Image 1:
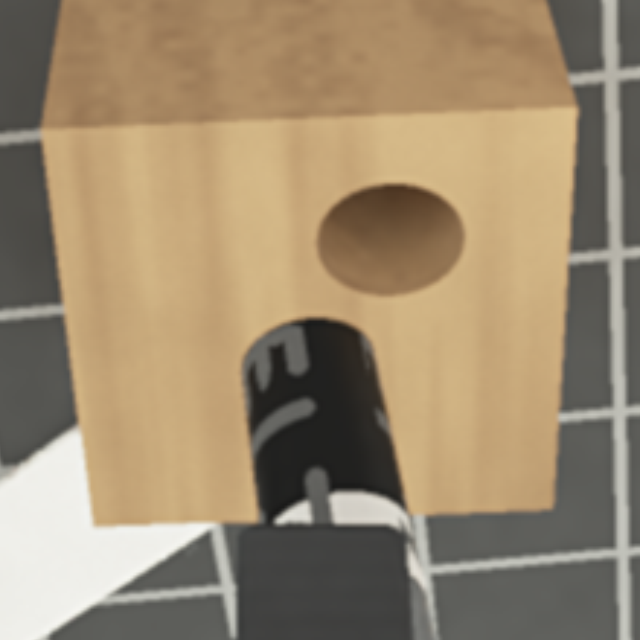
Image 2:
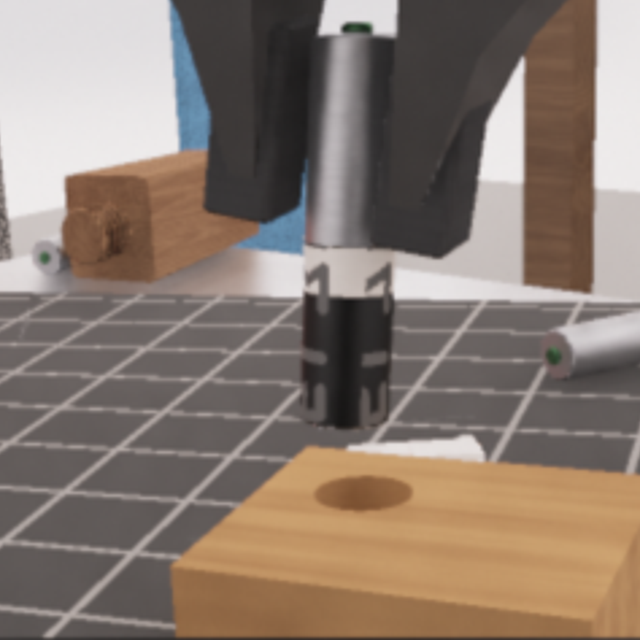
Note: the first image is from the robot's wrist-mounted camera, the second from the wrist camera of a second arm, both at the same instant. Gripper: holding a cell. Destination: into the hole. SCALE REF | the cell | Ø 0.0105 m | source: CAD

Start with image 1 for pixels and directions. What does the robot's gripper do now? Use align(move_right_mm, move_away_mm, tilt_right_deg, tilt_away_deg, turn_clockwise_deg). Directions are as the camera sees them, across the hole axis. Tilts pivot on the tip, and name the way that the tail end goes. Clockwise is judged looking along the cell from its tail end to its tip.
align(7.5, -0.3, -5, -2, 0)
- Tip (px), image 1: (307, 361)
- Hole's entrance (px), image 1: (390, 240)
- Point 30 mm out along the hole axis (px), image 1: (429, 559)
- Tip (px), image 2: (344, 420)
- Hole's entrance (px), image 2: (363, 492)
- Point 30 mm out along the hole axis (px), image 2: (355, 256)
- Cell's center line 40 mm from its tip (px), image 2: (356, 71)
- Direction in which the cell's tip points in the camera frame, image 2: [0.00, 0.96, 0.26]
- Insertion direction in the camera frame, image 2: [0.08, 0.94, 0.32]
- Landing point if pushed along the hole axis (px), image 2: (347, 514)
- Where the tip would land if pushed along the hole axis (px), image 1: (301, 250)
